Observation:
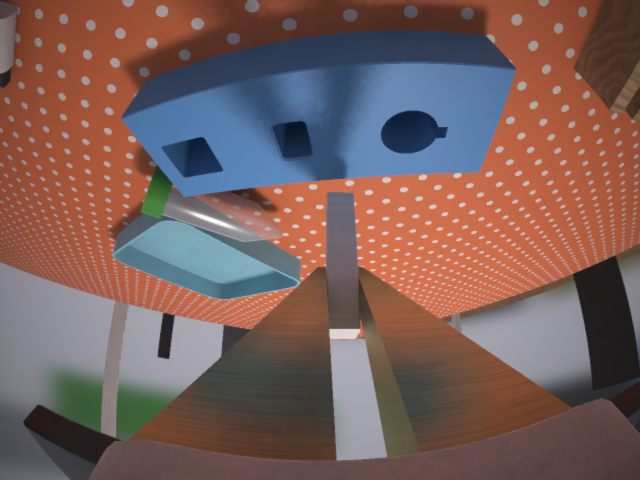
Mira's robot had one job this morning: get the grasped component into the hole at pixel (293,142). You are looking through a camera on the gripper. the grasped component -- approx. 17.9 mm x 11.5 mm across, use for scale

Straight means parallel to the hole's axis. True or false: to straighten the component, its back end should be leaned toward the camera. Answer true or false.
false
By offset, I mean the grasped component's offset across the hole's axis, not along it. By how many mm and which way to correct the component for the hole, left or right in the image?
20 mm left
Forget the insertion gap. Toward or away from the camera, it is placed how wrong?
Too far away from the camera
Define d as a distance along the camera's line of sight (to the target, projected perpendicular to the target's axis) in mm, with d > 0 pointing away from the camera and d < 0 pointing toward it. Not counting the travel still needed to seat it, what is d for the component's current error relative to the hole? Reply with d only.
26
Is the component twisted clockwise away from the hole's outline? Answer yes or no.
Yes
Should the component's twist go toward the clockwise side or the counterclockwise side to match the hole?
counterclockwise
